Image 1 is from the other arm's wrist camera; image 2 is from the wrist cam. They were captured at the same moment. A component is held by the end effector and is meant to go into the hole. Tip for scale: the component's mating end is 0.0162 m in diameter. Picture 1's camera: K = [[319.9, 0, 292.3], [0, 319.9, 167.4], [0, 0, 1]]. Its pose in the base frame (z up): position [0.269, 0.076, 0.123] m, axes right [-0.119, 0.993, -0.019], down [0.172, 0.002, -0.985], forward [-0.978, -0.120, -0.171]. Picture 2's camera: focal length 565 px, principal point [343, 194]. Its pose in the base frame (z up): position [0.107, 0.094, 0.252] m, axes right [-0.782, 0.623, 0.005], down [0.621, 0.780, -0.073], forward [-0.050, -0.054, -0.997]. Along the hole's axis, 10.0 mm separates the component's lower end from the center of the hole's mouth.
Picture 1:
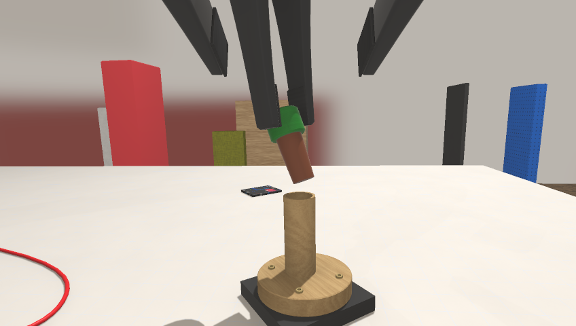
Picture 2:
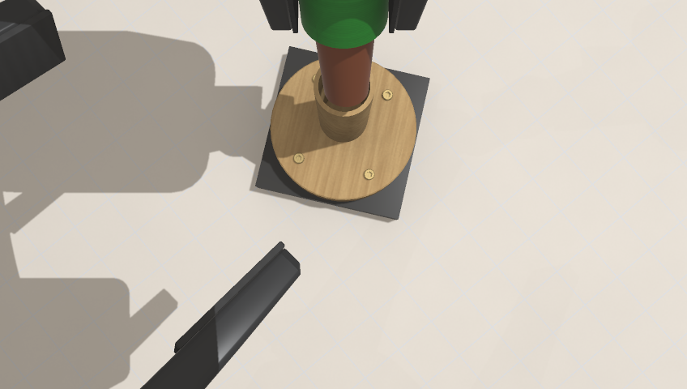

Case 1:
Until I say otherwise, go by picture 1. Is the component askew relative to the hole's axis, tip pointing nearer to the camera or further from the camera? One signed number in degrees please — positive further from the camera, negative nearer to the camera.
-16.3

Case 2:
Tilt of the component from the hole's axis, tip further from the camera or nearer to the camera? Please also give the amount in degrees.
16.3 degrees nearer

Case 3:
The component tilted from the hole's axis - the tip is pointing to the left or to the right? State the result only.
Right

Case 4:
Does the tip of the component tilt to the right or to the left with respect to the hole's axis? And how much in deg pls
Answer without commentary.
18.3 degrees right

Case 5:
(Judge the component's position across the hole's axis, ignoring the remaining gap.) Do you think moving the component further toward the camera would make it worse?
Yes
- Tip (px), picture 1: [303, 180]
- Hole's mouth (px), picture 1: [299, 195]
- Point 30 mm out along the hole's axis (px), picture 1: [298, 147]
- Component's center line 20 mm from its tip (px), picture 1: [293, 150]
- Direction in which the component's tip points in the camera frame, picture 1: [0.33, 0.94, -0.12]
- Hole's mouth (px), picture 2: [344, 86]
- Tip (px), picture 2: [346, 89]
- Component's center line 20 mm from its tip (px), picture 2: [345, 42]
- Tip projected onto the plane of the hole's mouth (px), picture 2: [345, 97]
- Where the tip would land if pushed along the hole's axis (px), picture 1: [304, 196]
